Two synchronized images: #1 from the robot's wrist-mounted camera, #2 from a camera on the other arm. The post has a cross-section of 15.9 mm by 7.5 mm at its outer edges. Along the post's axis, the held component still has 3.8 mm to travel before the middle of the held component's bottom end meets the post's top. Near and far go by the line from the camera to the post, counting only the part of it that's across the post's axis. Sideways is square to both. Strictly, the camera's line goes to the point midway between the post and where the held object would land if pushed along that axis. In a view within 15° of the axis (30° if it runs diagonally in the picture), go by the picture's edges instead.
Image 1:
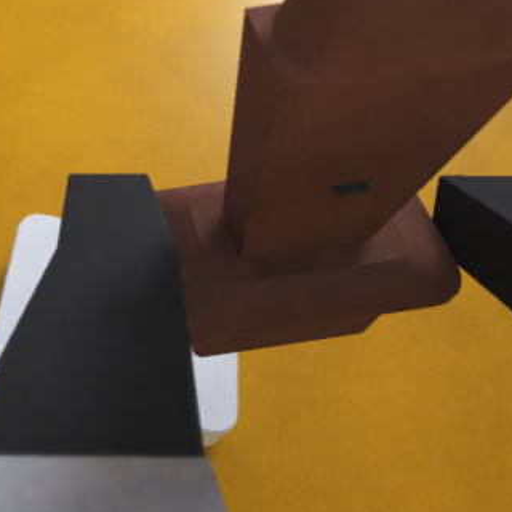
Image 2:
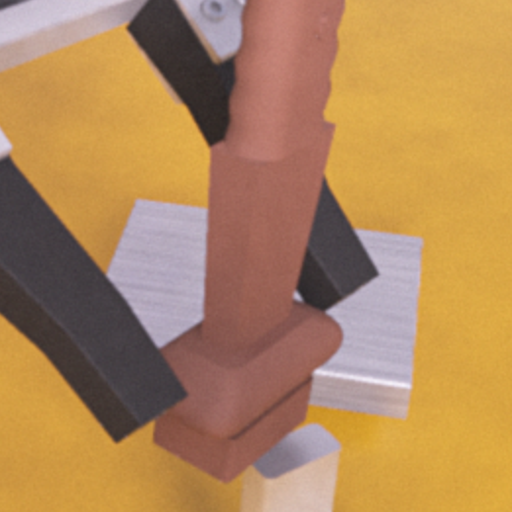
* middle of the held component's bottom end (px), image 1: [261, 289]
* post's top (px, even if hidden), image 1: [196, 248]
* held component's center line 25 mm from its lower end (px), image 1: [303, 207]
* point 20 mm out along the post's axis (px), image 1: [226, 184]
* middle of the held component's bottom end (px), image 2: [230, 430]
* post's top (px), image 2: [292, 450]
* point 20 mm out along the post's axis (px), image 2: [303, 356]
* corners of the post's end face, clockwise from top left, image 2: [240, 454], [316, 421], [344, 447], [268, 481]
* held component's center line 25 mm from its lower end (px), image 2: [249, 304]
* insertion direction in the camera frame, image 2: [-0.04, 0.85, 0.53]
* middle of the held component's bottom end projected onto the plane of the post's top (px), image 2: [229, 447]
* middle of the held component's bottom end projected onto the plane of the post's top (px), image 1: [254, 299]

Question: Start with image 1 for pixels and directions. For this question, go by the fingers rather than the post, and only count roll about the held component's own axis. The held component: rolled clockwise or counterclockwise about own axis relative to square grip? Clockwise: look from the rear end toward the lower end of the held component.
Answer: counterclockwise

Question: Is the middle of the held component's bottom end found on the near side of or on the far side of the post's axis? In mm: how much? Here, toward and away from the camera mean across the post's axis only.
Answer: near side, 1.7 mm

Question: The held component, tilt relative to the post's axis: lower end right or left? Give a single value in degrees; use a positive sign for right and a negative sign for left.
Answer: 4

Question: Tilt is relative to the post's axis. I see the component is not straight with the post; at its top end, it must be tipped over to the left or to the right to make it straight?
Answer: It must be tipped to the right.

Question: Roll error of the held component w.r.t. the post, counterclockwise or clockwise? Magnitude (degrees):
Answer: counterclockwise, 19 deg

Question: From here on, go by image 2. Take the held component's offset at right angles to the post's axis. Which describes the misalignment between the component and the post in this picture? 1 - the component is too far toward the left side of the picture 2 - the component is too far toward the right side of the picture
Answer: 1
